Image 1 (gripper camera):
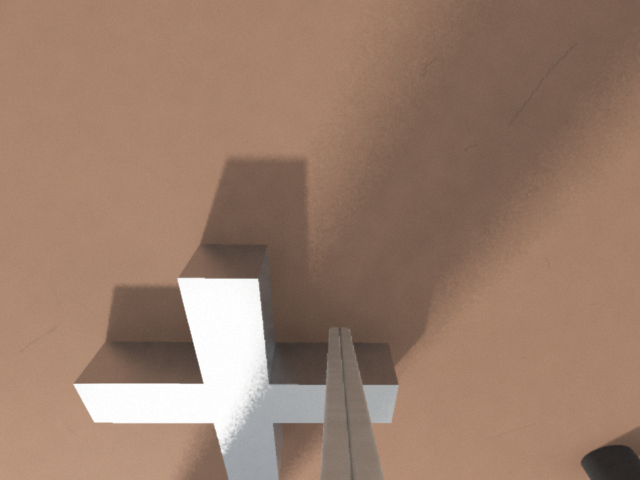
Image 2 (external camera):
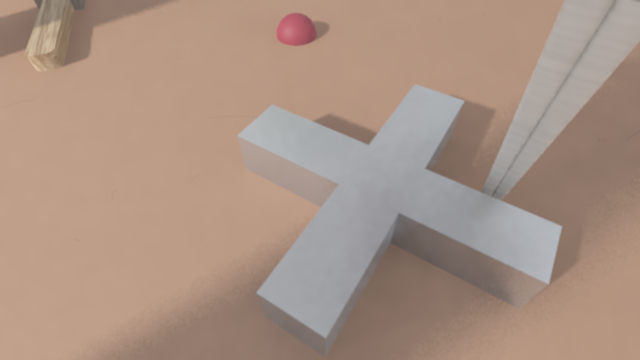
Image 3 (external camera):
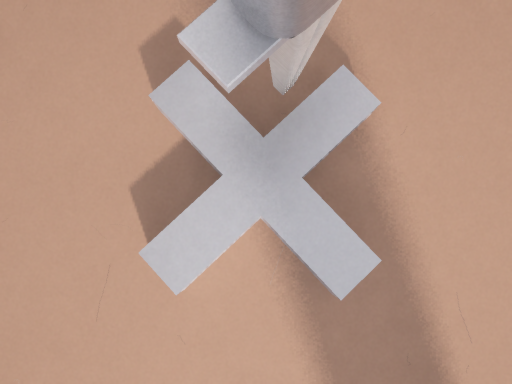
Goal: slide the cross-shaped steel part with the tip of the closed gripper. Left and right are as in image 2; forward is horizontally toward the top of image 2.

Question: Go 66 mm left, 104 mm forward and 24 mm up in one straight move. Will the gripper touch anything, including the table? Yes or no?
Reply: Yes
